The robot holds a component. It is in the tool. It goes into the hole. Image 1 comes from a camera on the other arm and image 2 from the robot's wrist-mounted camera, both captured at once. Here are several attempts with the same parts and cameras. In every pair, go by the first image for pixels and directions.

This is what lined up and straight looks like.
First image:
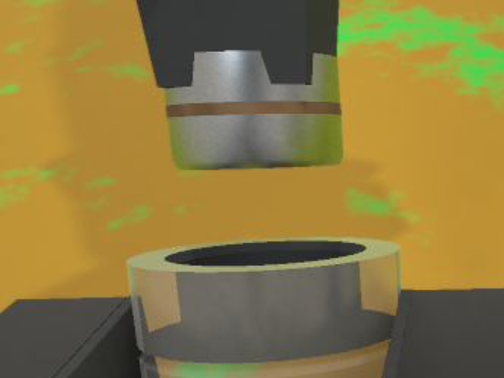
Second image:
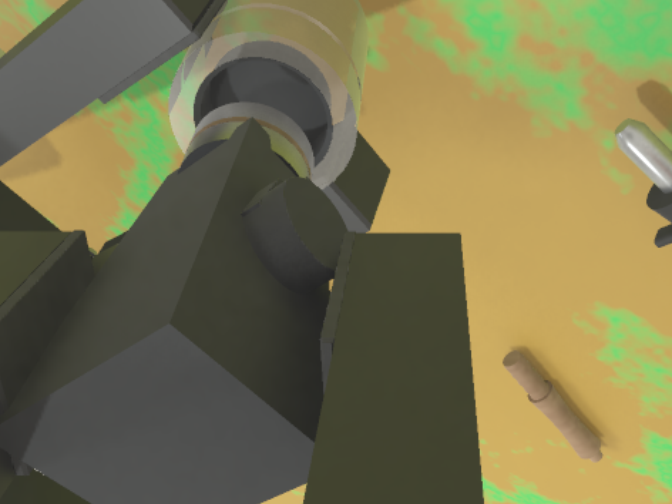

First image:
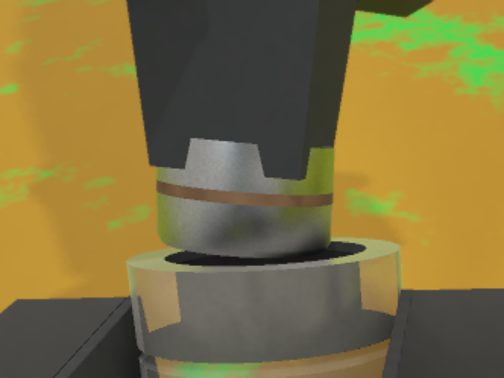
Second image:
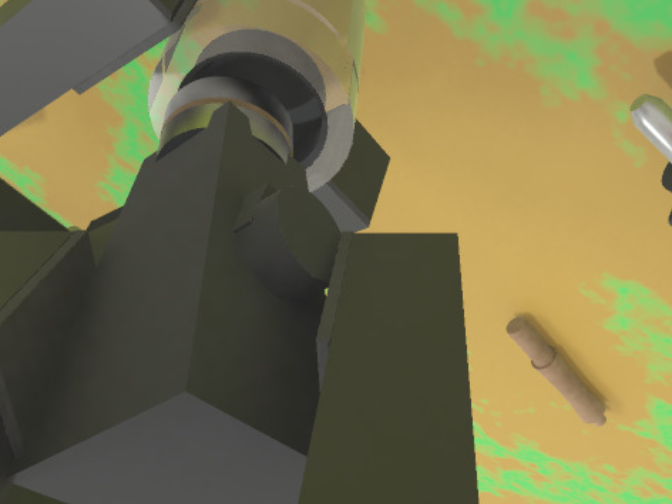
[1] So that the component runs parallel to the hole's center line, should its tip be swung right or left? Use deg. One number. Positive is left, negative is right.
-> -6
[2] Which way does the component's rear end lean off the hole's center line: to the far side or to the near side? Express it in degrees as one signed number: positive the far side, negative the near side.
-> -2
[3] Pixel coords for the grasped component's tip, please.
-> (245, 244)

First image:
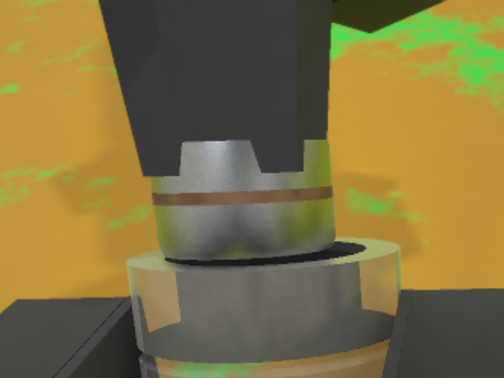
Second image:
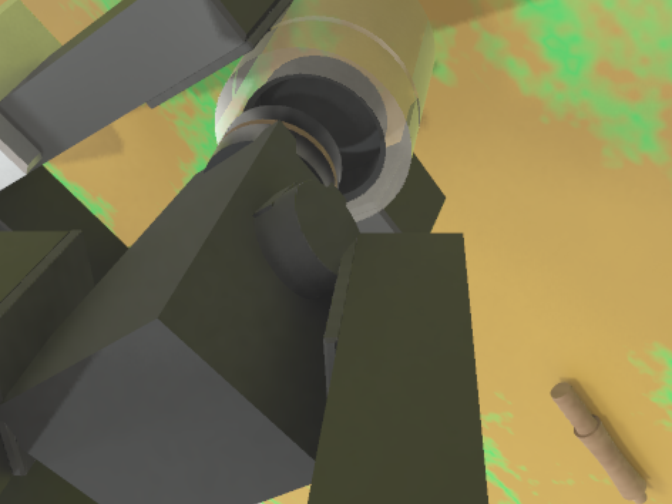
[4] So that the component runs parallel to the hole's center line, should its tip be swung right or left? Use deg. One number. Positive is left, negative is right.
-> 0
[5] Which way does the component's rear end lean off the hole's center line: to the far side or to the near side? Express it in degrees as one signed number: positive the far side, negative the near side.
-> +1
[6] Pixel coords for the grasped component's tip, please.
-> (250, 250)
